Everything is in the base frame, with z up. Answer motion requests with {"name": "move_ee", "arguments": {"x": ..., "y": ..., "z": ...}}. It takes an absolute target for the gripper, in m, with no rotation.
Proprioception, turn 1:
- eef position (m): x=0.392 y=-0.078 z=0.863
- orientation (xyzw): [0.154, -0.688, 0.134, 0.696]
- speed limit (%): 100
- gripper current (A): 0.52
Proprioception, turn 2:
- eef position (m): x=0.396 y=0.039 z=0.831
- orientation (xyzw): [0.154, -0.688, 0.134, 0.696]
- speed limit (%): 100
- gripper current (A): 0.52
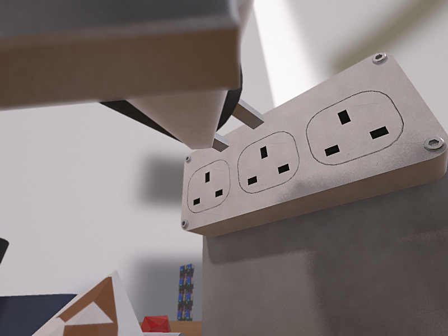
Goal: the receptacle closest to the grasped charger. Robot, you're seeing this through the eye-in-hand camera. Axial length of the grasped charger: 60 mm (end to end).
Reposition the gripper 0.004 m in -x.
{"name": "move_ee", "arguments": {"x": 0.392, "y": 0.039, "z": 0.831}}
